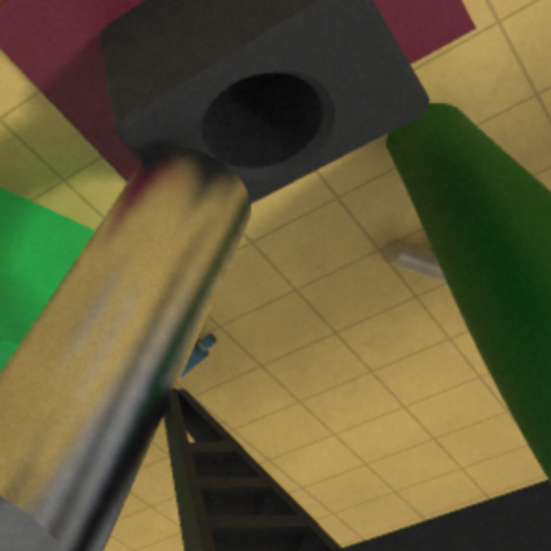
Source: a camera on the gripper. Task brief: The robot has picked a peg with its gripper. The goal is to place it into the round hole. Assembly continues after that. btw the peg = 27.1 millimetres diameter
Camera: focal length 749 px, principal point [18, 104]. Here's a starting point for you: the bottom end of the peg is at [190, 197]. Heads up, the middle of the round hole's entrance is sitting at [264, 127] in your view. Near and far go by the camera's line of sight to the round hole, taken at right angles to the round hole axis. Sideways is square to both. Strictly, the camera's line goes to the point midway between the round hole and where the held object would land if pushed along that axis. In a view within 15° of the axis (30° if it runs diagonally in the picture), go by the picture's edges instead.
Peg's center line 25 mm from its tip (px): [150, 270]
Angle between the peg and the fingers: 29.7°
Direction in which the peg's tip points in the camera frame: [0.49, -0.50, 0.71]
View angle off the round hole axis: 41.0°
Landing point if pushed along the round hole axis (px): [183, 170]

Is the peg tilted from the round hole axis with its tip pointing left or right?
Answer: Right

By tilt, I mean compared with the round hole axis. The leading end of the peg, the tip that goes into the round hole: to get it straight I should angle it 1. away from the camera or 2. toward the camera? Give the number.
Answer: 2

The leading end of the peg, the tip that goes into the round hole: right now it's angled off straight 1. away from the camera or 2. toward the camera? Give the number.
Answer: 1

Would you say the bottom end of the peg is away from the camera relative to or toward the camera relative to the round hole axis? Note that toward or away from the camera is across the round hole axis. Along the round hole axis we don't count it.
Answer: Away

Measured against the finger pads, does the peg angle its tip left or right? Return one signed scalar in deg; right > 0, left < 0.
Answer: 29.7
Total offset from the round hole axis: 21.1 mm
